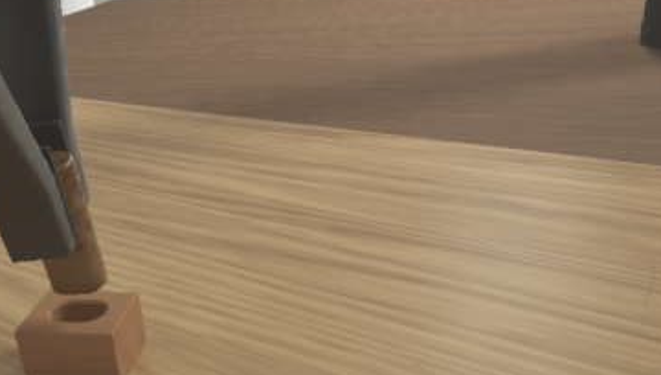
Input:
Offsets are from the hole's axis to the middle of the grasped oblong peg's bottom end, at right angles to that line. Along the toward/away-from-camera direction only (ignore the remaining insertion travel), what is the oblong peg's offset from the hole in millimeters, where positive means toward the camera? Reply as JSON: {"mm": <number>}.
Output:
{"mm": 4.4}
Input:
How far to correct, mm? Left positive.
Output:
1.9 mm
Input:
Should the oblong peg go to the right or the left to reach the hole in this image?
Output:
The left
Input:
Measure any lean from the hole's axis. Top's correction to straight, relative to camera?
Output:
9° away from the camera.
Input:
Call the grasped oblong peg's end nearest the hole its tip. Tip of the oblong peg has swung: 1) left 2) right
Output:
2
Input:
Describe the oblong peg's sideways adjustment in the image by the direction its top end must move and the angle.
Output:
Right, 5°
